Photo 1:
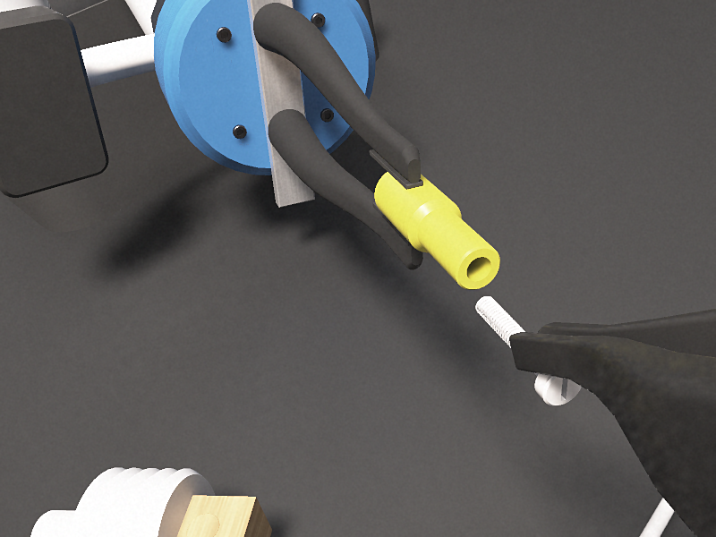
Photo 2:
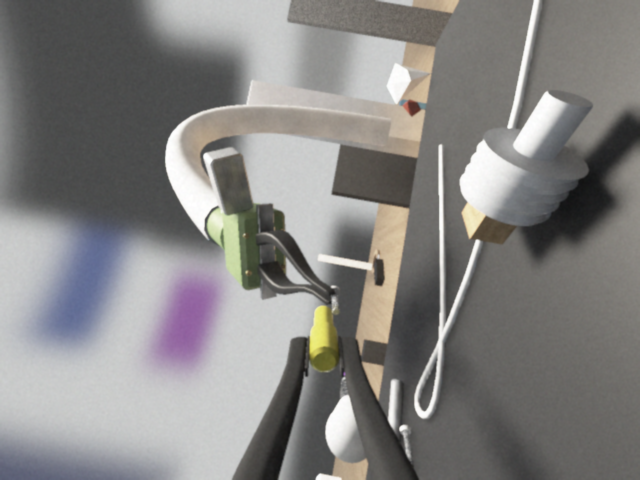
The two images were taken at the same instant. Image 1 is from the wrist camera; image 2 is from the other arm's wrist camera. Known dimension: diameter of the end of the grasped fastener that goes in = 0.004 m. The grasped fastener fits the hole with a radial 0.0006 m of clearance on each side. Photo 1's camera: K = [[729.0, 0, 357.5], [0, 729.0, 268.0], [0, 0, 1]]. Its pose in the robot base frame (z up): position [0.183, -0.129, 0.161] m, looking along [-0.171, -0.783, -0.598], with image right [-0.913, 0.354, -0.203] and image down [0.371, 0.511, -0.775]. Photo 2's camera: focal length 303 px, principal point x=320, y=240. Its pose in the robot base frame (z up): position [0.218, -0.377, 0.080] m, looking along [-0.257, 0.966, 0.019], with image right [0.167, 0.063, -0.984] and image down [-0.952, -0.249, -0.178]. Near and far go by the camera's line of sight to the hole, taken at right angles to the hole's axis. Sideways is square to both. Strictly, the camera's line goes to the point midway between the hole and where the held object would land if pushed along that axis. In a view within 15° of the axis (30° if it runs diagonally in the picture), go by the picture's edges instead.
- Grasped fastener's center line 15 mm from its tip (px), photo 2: x=334, y=299
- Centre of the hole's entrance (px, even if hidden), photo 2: x=323, y=313
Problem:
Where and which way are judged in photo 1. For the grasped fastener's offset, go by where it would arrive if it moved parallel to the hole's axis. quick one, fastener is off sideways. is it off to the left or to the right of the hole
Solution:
to the left
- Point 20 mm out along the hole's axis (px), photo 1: x=536, y=325
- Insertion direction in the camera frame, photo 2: [-0.01, 0.26, -0.97]
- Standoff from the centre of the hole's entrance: 2.3 mm
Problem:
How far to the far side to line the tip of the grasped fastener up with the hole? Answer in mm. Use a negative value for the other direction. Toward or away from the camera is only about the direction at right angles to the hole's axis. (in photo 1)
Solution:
-5.4
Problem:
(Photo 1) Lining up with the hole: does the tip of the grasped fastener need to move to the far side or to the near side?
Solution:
Near side
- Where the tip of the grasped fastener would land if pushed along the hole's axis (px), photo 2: x=336, y=313
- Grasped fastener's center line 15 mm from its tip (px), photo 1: x=525, y=348
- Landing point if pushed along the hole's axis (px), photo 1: x=478, y=298
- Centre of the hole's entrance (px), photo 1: x=478, y=269
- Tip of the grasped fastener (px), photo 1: x=484, y=304
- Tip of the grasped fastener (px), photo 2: x=336, y=311
